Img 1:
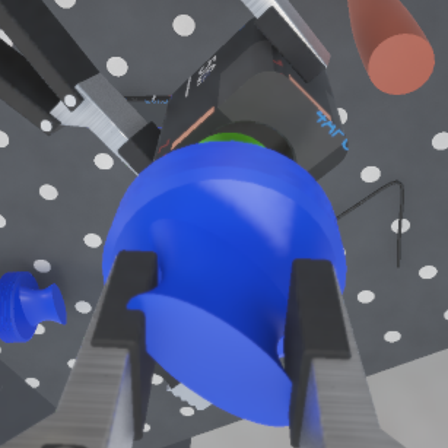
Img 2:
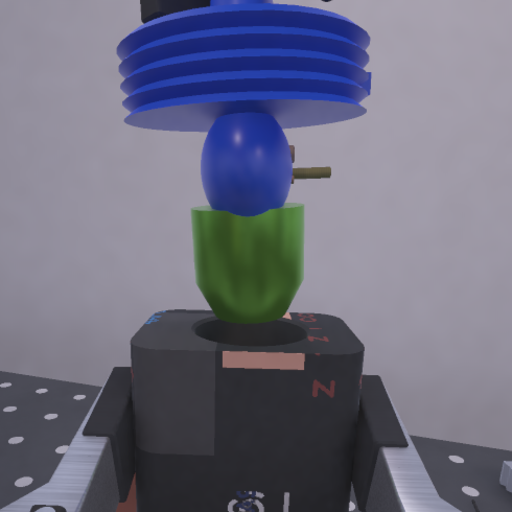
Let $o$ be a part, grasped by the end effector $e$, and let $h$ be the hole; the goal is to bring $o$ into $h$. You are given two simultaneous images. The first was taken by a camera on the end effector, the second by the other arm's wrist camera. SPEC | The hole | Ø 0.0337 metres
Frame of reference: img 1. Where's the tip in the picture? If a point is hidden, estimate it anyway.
[230, 162]
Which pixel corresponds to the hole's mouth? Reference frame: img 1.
[245, 167]
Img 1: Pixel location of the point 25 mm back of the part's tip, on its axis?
[228, 198]
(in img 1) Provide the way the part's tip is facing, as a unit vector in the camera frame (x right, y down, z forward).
[0.04, -0.45, 0.89]
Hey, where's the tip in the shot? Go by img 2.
[250, 312]
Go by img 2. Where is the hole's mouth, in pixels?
[251, 327]
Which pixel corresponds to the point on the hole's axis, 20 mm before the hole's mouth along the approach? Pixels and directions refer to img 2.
[253, 261]
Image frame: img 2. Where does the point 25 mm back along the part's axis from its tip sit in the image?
[247, 221]
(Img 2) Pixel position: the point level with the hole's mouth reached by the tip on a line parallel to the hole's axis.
[249, 334]
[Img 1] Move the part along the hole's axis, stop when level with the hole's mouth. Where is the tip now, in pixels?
[231, 152]
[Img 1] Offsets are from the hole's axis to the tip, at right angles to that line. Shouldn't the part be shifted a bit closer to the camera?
No
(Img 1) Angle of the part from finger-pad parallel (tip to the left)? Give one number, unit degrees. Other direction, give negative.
-1
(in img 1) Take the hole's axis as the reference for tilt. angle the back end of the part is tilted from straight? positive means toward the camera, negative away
+5°
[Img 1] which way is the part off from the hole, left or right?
left
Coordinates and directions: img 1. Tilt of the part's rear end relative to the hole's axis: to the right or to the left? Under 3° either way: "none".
none
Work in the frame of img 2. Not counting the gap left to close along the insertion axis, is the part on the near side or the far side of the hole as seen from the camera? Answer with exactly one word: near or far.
near
